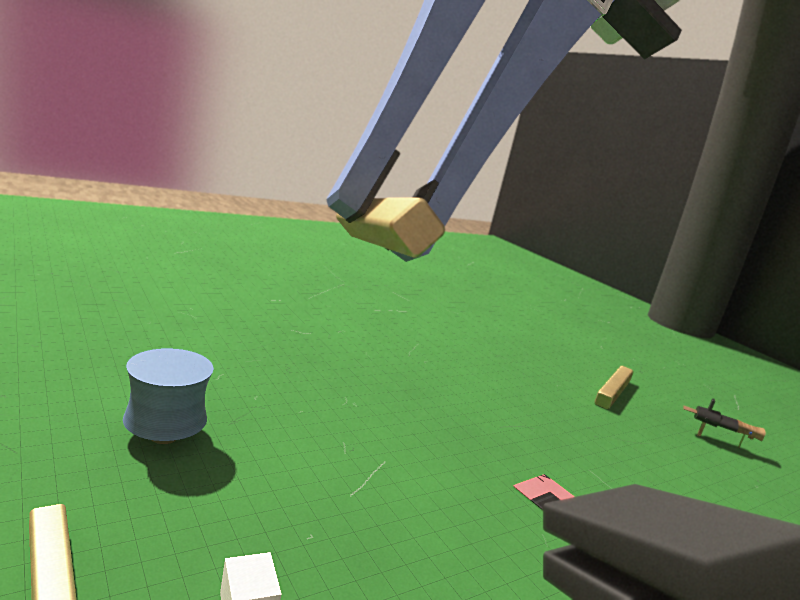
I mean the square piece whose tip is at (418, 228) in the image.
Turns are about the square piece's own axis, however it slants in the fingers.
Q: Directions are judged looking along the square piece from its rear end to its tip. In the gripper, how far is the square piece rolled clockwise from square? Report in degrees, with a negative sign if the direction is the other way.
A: -15
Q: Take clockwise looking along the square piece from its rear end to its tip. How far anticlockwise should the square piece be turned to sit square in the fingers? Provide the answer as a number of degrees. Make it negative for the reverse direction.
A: -15
